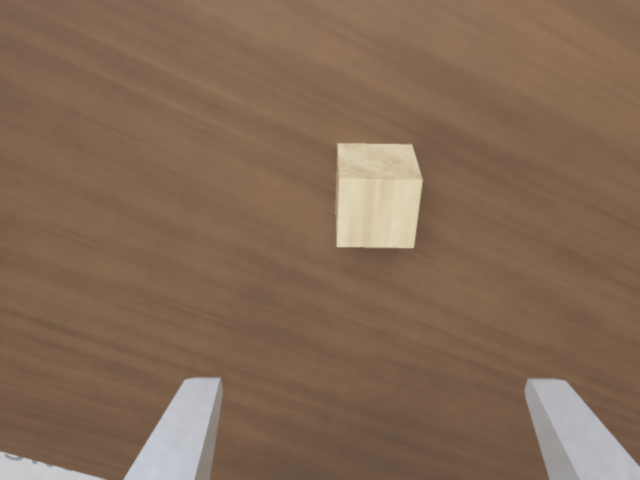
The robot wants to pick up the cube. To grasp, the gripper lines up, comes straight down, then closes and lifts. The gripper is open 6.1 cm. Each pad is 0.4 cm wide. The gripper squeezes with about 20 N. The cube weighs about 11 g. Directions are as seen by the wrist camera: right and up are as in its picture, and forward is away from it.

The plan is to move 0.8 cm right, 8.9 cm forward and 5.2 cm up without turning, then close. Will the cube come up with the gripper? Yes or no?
Yes

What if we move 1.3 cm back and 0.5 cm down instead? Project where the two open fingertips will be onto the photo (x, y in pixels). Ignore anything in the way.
[209, 430] and [553, 432]

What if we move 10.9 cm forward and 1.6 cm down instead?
[269, 353] and [425, 353]

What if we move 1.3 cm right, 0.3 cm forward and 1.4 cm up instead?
[287, 311] and [583, 312]

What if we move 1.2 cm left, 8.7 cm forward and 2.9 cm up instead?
[231, 238] and [403, 239]

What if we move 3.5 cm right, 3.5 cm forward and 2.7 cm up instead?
[378, 248] and [610, 248]

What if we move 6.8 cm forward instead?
[258, 330] and [449, 330]
